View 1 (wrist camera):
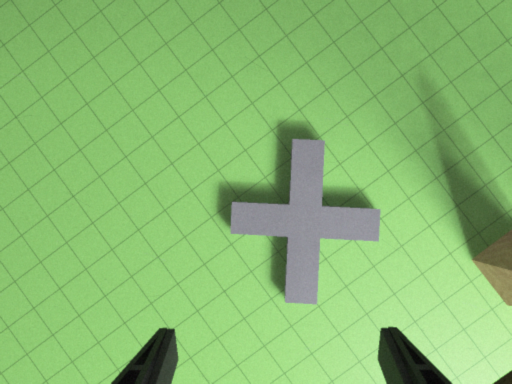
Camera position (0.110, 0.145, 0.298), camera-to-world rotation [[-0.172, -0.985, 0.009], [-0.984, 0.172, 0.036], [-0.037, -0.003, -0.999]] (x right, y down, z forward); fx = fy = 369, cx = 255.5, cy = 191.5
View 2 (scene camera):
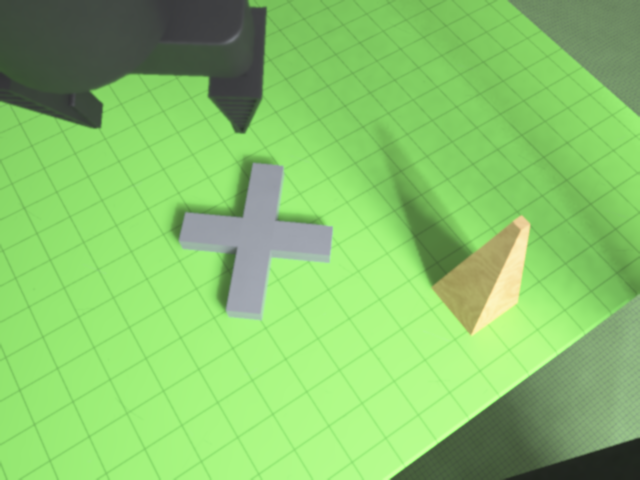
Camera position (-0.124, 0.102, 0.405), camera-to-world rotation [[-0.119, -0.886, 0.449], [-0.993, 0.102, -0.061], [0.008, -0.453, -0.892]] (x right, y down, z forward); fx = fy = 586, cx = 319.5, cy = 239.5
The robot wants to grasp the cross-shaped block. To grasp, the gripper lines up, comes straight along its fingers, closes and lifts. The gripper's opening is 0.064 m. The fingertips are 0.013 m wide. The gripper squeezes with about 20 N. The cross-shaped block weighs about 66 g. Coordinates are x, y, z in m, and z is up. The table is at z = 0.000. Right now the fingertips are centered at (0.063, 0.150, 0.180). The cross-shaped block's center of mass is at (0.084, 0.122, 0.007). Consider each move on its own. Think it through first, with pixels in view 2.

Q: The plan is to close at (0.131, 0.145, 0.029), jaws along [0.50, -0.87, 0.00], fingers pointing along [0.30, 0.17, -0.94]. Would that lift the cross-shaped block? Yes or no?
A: Open fingertips: (182, 194) and (254, 152)
Their height above the table: 0.029 m
Way in: clear.
Between the pads: nothing. They close 0.014 m short of it.
Answer: No

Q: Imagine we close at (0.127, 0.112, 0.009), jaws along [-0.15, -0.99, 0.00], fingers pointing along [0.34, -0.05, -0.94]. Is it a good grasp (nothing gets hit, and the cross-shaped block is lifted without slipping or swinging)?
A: Open fingertips: (224, 186) and (305, 188)
Their height above the table: 0.009 m
Way in: clear.
The fingers overlap it by 0.007 m from their tips.
Width at the pads: 0.024 m
Once gripped, the pads press on it head-on.
Weight: about 66 g
Center of mass: (257, 237)
The pads can hold that.
Answer: Yes.

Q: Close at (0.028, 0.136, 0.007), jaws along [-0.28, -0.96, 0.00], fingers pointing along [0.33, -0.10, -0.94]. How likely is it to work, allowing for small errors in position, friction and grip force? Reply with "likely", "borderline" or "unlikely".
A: Open fingertips: (199, 301) and (286, 315)
Their height above the table: 0.007 m
Way in: clear.
The fingers overlap it by 0.008 m from their tips.
Width at the pads: 0.024 m
Once gripped, the pads press on it head-on.
Weight: about 66 g
Center of mass: (257, 237)
The pads can hold that.
Answer: likely

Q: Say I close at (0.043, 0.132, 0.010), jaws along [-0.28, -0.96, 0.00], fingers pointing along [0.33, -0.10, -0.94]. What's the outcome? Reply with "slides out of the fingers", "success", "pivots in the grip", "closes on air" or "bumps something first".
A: Open fingertips: (203, 279) and (289, 293)
Their height above the table: 0.010 m
Way in: clear.
The fingers overlap it by 0.006 m from their tips.
Width at the pads: 0.024 m
Once gripped, the pads press on it head-on.
Weight: about 66 g
Center of mass: (257, 237)
The pads can hold that.
Answer: success

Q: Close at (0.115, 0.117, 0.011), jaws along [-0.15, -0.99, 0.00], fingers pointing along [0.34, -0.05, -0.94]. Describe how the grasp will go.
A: Open fingertips: (218, 197) and (300, 200)
Their height above the table: 0.011 m
Way in: clear.
The fingers overlap it by 0.005 m from their tips.
Width at the pads: 0.024 m
Once gripped, the pads press on it head-on.
Weight: about 66 g
Center of mass: (257, 237)
The pads can hold that.
Answer: It's held firmly, and lifts cleanly.

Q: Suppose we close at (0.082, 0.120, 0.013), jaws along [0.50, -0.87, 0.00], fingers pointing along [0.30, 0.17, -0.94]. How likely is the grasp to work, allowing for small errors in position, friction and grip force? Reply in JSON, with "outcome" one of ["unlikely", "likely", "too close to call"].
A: Open fingertips: (222, 259) and (293, 214)
Their height above the table: 0.013 m
Way in: clear.
The fingers overlap it by 0.003 m from their tips.
They meet a corner or a slope.
That's too steep for friction to hold.
Answer: {"outcome": "unlikely"}
